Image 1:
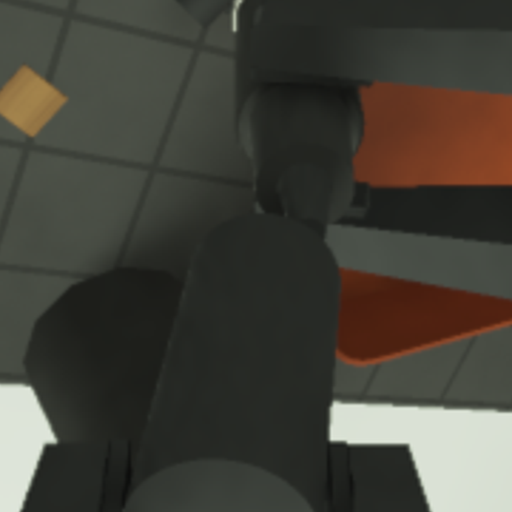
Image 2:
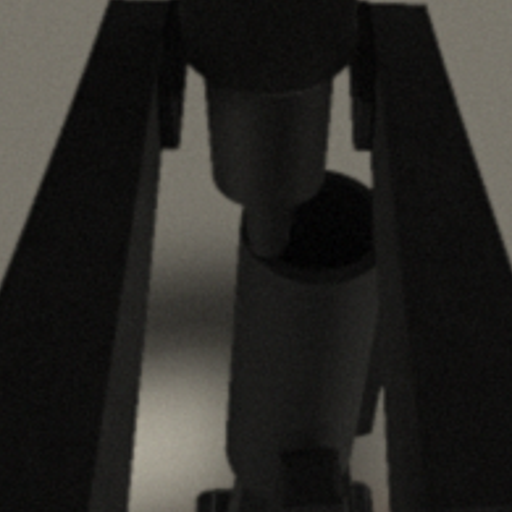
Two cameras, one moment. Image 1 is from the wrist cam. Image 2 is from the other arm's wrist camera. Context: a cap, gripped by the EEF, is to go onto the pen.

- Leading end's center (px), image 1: (265, 280)
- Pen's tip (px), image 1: (308, 233)
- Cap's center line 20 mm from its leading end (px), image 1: (248, 380)
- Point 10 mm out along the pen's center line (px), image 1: (312, 283)
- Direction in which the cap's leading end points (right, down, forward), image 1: [0.02, -0.58, 0.81]
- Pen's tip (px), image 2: (268, 244)
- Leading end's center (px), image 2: (316, 221)
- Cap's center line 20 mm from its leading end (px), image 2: (302, 332)
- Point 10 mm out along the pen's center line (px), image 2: (268, 310)
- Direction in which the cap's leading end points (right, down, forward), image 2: [0.12, -0.79, -0.61]
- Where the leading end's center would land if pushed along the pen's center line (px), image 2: (317, 213)
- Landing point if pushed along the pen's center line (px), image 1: (265, 274)
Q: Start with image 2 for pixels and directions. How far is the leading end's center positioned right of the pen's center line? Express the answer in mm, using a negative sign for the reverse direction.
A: 5.1
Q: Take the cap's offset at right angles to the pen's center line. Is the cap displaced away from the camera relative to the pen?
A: Yes
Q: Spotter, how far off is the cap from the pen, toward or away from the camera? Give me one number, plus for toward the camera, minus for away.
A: -4.9 mm
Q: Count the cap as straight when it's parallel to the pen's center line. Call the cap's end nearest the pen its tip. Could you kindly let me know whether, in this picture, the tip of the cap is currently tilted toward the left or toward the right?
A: The tip is tilted toward the right.
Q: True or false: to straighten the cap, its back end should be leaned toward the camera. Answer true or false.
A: true
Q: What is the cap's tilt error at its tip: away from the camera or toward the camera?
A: The tip is off by 6° toward the camera.
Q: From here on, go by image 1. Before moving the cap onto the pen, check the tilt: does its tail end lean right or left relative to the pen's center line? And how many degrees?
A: 6 degrees left
